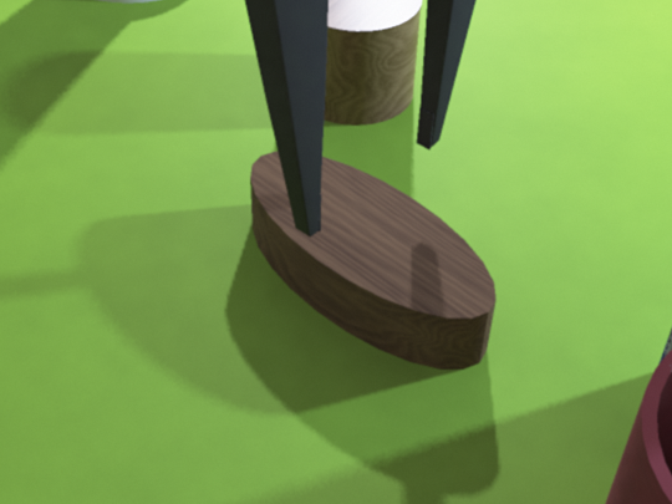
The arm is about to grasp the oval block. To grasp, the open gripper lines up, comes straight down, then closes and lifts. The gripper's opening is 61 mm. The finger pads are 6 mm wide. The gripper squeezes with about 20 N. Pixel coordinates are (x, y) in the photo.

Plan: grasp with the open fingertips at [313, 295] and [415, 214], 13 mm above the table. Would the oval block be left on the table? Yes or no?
No
